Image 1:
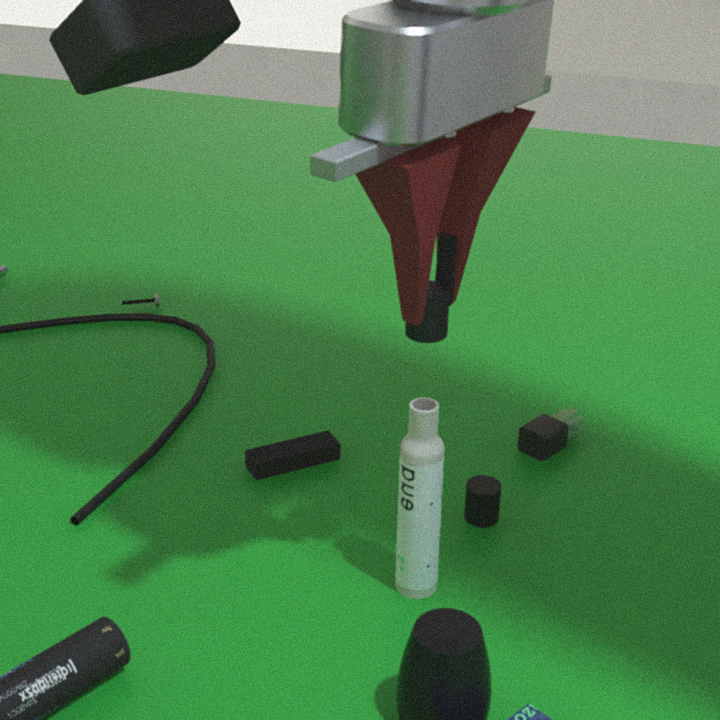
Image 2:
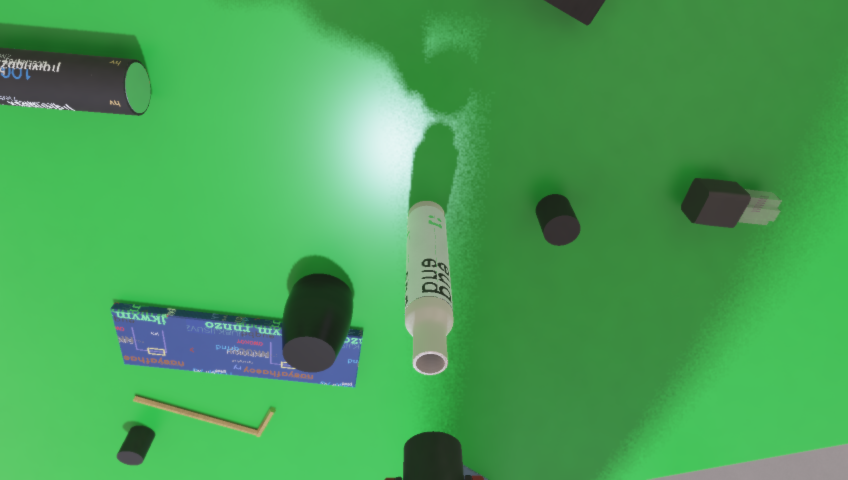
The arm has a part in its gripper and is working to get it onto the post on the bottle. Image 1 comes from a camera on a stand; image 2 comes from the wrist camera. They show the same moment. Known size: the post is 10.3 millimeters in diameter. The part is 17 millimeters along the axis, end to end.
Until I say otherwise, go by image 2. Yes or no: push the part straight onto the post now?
Yes. It's lined up and straight, so slide it straight on.
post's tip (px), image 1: (424, 404)
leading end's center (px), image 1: (426, 334)
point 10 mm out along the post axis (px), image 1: (425, 379)
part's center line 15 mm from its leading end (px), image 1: (428, 293)
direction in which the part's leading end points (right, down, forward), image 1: [-0.01, 0.89, 0.46]
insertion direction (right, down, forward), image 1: [-0.01, 0.89, 0.46]
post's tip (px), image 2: (430, 363)
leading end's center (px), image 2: (432, 447)
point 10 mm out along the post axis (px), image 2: (431, 392)
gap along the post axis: 27 mm
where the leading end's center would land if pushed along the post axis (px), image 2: (430, 362)
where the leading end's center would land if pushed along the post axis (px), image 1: (423, 404)
